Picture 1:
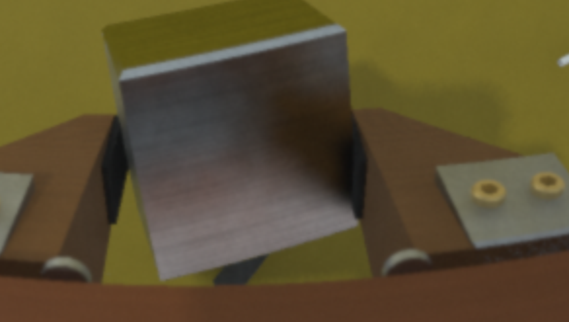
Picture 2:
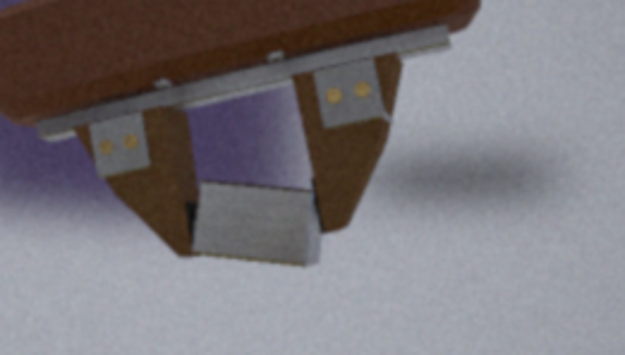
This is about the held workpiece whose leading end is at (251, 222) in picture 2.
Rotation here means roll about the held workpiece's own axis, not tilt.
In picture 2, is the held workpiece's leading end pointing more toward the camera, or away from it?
Toward
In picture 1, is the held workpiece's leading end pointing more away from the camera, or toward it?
Away
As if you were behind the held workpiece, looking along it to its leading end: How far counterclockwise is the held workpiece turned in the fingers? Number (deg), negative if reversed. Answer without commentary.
16
